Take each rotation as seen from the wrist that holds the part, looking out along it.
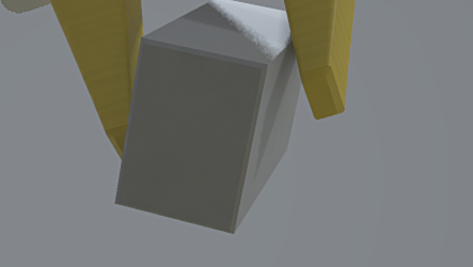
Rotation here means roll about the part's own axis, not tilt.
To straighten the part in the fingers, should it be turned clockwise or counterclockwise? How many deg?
clockwise, 28°
